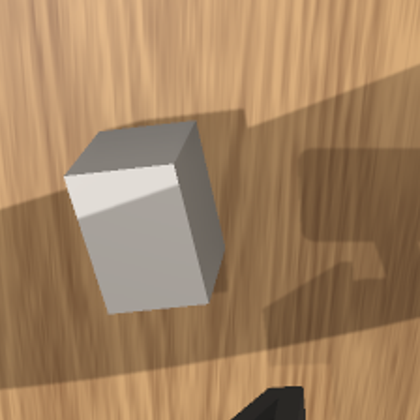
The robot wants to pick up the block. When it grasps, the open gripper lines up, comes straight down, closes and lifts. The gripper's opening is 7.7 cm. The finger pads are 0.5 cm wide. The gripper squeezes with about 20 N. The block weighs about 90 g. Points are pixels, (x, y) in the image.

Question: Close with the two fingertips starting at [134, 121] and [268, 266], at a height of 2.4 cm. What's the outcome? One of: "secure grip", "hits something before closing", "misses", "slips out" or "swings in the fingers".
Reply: slips out
